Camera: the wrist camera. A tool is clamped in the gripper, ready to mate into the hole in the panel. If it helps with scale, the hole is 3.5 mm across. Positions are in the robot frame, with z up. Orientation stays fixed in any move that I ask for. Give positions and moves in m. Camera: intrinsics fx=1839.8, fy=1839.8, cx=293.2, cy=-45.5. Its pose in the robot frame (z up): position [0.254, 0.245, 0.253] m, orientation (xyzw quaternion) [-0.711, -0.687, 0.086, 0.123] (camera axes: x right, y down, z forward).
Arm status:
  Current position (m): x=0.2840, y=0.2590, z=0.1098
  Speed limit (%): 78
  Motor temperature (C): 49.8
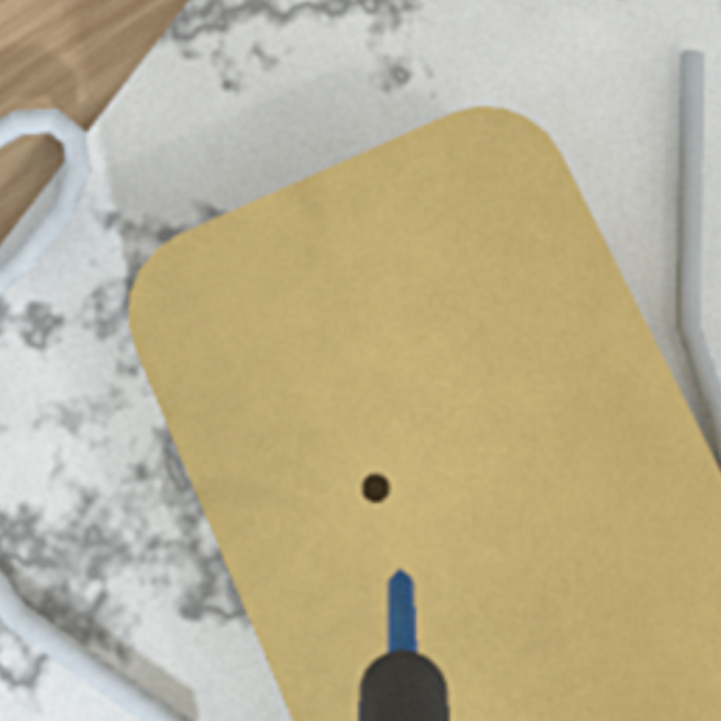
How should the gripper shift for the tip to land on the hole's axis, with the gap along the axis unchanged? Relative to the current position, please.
x=-0.0089, y=-0.0004, z=0.0000
